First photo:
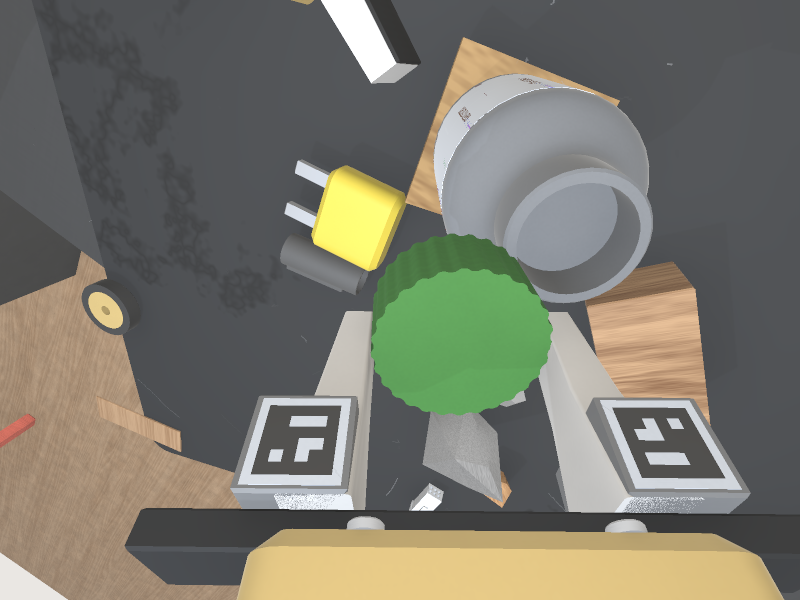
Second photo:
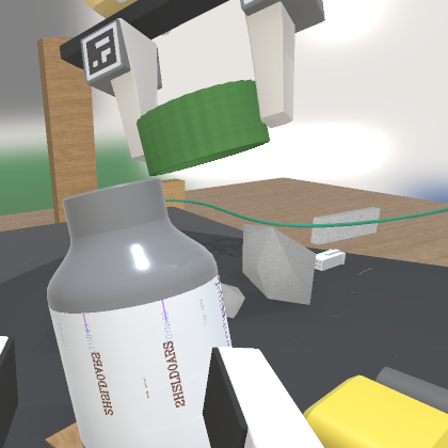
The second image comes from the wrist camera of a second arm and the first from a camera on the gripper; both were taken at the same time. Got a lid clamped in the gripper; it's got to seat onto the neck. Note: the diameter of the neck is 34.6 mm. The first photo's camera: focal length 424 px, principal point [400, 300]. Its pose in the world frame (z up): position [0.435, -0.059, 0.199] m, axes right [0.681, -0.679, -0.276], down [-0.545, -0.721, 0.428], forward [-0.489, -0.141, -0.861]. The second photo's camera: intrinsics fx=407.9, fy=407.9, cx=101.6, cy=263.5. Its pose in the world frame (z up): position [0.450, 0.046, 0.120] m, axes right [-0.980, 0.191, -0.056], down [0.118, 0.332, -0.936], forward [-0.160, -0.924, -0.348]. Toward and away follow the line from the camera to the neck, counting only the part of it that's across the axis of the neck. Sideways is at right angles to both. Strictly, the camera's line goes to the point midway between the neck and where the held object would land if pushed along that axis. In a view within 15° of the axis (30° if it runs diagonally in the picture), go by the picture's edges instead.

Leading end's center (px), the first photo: [450, 306]
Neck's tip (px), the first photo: [577, 242]
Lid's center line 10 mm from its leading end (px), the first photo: [456, 328]
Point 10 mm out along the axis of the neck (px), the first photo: [592, 261]
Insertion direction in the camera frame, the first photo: [0.02, -0.52, 0.85]
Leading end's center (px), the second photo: [207, 159]
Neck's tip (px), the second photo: [110, 188]
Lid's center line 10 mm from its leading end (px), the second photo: [200, 129]
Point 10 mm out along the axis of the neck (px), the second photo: [104, 159]
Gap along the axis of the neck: 2 mm
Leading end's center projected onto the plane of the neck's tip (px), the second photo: [208, 166]
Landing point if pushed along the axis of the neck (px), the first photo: [450, 301]
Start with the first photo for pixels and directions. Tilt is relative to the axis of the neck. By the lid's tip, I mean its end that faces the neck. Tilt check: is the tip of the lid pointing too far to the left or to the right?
left
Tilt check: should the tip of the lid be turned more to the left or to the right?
right
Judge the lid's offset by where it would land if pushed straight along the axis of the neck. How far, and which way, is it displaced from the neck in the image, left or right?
33 mm left
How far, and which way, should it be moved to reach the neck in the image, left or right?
33 mm right
